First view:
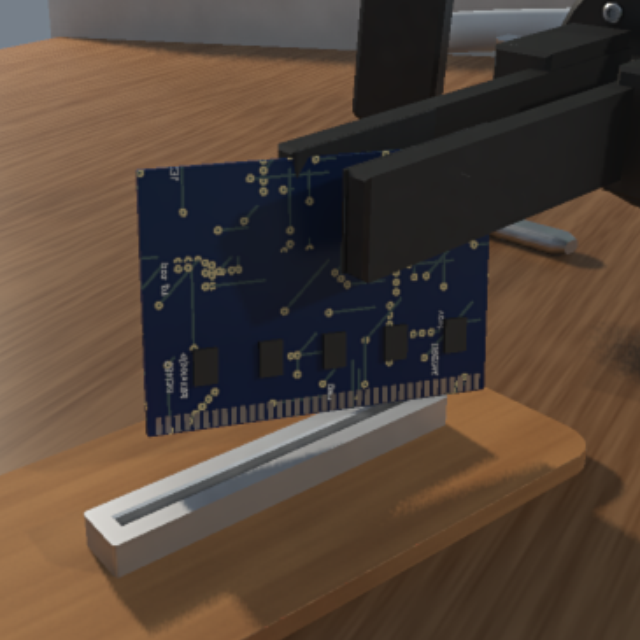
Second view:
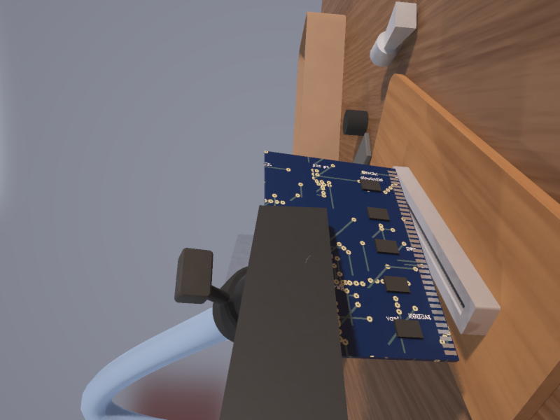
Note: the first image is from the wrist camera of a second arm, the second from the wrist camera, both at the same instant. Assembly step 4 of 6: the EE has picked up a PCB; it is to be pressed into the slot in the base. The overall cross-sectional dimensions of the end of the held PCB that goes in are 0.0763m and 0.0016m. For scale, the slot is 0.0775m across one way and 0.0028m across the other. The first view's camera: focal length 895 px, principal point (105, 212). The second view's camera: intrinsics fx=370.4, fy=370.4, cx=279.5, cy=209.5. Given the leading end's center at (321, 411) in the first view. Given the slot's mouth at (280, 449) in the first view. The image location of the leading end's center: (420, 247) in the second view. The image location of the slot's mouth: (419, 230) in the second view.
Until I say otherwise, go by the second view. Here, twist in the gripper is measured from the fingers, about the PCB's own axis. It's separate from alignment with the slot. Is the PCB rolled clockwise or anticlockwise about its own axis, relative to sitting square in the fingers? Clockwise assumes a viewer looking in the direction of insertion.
Clockwise
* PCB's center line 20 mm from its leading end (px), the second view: (366, 241)
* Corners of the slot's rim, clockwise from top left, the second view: (393, 178), (462, 304), (459, 311), (392, 184)
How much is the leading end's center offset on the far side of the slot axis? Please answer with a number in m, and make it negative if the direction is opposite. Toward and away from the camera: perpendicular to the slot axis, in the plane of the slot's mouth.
-0.0108
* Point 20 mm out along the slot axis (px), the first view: (279, 362)
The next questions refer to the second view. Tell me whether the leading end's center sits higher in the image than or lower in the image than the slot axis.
Lower
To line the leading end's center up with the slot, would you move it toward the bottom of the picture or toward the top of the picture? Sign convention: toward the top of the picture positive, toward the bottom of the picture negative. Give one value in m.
0.0061
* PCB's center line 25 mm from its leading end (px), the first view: (321, 297)
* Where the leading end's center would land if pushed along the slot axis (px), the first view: (321, 427)
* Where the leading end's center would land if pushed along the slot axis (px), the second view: (431, 248)
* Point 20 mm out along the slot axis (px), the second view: (366, 226)
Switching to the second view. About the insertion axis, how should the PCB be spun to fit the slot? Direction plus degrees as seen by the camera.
CCW 17°
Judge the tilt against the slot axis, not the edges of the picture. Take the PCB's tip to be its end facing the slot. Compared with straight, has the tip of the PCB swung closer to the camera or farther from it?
farther
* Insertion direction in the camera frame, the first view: [0.07, 0.95, 0.32]
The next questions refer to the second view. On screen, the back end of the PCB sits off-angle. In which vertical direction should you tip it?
Down
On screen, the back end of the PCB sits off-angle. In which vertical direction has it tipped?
Up
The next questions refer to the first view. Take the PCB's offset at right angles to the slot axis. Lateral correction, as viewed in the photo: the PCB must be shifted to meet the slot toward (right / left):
Left
